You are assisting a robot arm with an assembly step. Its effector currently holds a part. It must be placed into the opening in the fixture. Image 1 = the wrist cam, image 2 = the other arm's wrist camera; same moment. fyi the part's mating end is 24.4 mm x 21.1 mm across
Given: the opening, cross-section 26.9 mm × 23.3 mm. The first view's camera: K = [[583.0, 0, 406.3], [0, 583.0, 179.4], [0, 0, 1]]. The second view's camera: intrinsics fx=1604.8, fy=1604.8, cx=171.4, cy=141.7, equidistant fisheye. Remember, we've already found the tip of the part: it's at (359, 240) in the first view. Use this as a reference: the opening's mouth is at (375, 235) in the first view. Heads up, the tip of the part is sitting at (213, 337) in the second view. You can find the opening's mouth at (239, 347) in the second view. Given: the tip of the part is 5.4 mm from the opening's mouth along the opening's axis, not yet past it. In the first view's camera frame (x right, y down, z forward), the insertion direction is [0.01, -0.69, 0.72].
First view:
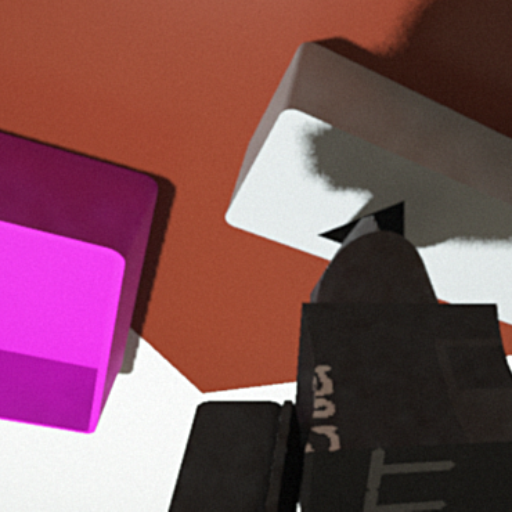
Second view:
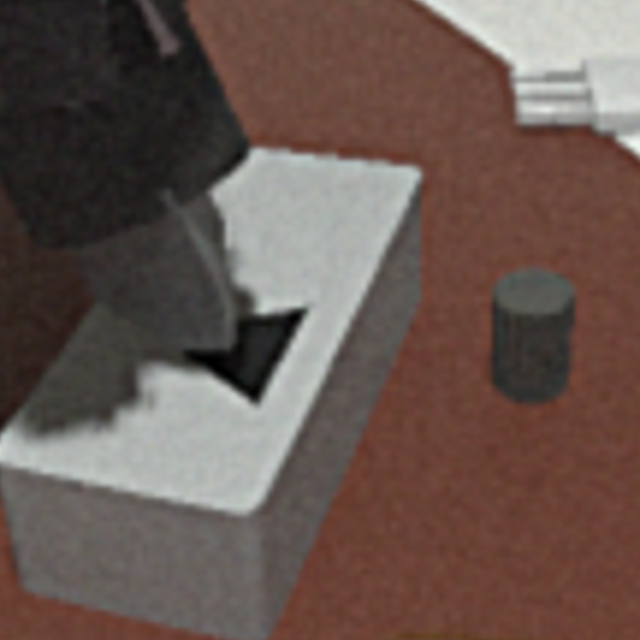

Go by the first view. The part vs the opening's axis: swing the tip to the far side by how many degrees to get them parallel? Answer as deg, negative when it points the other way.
-19
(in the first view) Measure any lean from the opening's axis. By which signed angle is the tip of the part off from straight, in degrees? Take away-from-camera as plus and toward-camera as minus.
+19°
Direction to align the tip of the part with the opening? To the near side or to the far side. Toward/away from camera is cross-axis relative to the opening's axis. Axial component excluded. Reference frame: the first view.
far side
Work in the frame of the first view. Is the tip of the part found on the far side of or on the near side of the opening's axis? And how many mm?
3.9 mm to the near side
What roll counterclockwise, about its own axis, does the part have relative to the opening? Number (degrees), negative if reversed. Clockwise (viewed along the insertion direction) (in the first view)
21
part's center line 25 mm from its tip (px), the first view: (371, 302)
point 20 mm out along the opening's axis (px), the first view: (371, 300)
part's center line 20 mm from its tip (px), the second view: (159, 230)
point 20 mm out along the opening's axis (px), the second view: (230, 243)
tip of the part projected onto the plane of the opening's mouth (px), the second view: (216, 364)
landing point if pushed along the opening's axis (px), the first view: (361, 224)
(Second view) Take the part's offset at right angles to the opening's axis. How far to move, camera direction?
4.0 mm away from the camera.
